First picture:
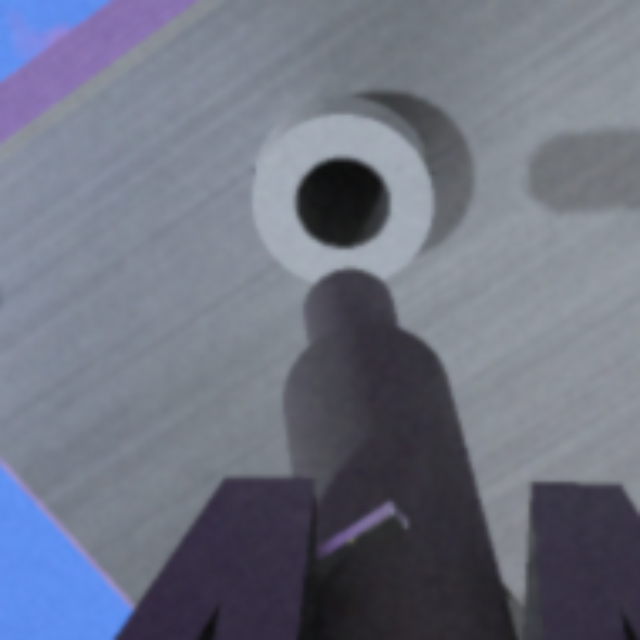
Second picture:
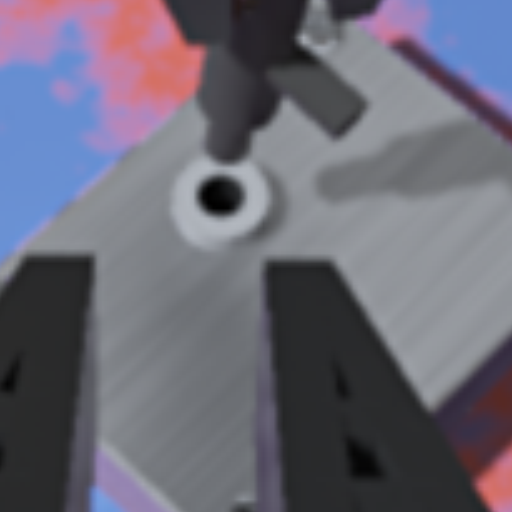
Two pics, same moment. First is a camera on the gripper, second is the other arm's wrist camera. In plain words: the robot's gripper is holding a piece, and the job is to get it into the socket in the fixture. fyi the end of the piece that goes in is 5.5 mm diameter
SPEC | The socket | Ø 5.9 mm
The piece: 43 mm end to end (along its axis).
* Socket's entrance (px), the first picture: (343, 203)
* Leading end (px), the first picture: (348, 308)
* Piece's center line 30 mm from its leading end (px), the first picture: (405, 591)
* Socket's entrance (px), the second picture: (220, 195)
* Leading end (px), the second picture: (227, 146)
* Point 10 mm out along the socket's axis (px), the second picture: (220, 153)
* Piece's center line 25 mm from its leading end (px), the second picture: (255, 23)
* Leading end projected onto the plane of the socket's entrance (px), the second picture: (226, 204)
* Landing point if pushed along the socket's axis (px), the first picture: (350, 222)
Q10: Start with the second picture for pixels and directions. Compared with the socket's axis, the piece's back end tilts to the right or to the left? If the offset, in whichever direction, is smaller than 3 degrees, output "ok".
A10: Right
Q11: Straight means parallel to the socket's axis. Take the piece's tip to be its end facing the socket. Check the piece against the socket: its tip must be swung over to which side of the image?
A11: Right
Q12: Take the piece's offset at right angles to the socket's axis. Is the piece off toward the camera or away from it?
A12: toward
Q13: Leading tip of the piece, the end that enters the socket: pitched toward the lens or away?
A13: Away
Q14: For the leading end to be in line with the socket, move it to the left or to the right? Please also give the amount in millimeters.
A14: Left, 0.7 mm
